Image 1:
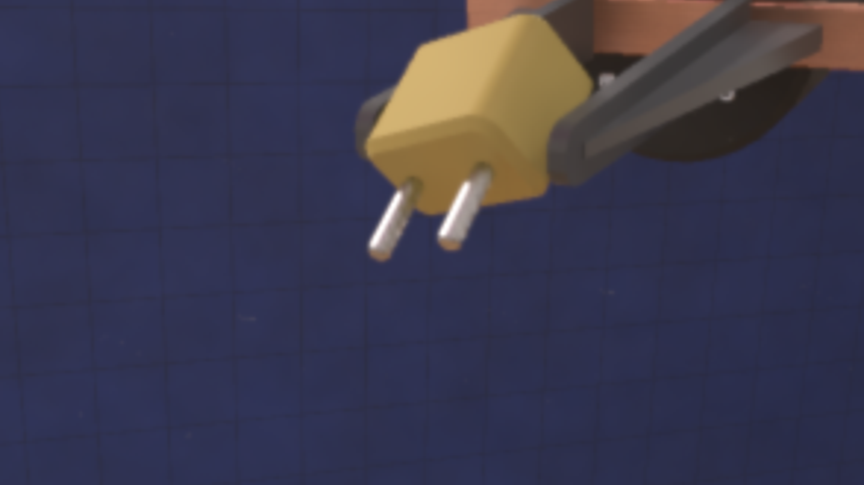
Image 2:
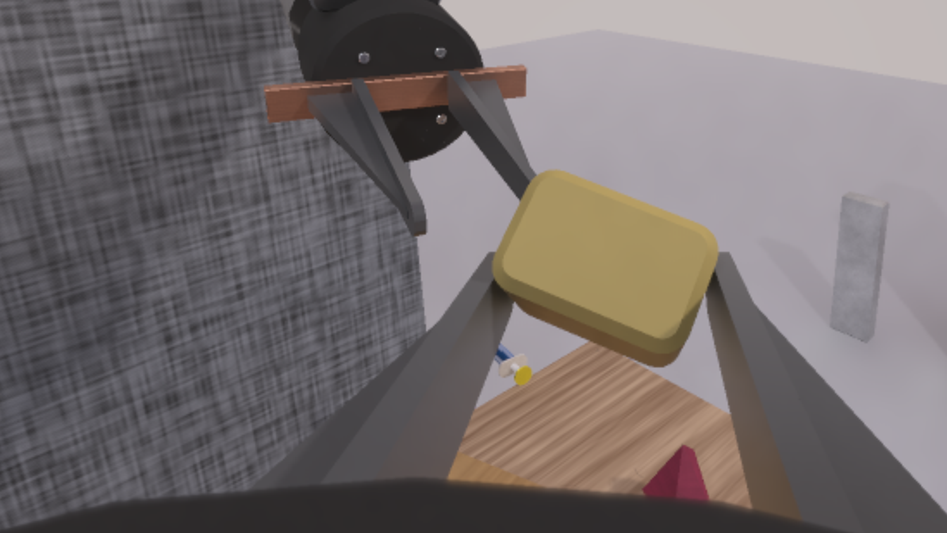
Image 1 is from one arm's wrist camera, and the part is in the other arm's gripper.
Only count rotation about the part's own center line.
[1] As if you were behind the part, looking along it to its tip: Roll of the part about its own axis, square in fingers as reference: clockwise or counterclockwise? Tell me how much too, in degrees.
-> 22° clockwise

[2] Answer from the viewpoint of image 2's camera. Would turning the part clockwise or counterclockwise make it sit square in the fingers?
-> Counterclockwise

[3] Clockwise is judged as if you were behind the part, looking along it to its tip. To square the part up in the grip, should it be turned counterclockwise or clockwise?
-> Counterclockwise
